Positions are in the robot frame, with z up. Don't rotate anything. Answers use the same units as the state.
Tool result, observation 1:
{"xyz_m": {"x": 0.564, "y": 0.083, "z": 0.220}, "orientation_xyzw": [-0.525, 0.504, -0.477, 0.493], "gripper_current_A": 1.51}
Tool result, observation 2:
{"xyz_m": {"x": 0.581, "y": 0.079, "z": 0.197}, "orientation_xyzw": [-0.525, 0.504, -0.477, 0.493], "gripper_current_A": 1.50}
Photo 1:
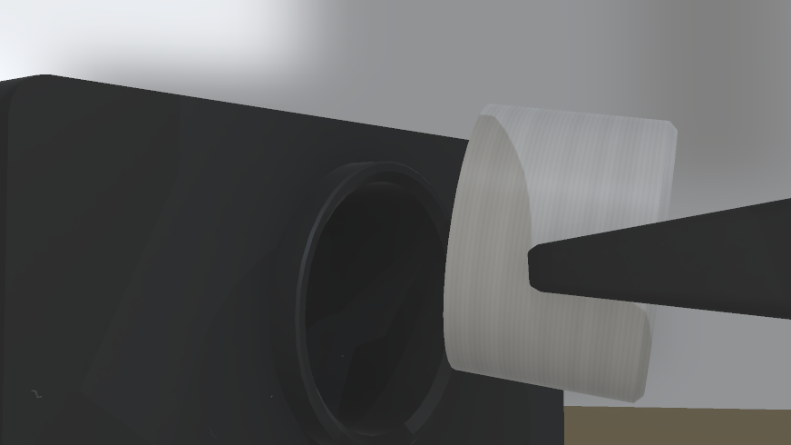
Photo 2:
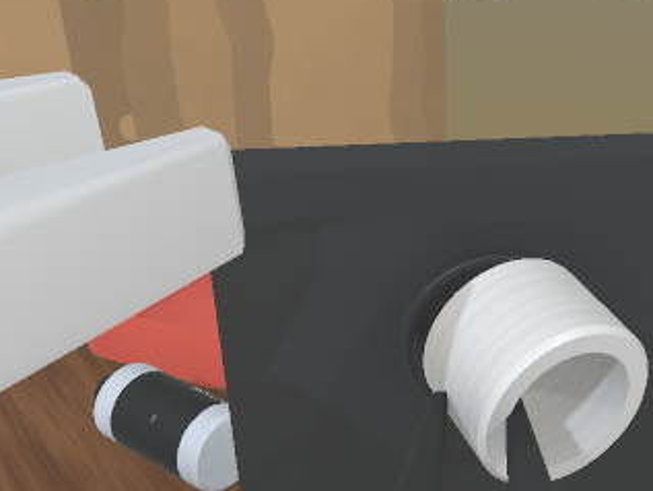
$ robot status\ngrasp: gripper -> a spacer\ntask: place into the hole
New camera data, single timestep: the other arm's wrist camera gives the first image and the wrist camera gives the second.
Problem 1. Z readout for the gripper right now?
0.197
